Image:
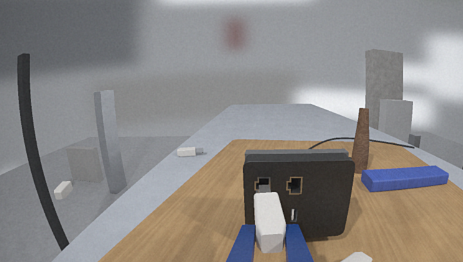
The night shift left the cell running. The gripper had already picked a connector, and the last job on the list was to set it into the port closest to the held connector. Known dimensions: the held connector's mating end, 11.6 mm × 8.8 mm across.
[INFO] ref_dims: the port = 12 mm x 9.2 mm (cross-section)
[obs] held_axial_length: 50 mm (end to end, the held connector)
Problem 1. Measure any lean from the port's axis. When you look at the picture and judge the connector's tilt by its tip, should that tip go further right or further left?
The tip should go further right.
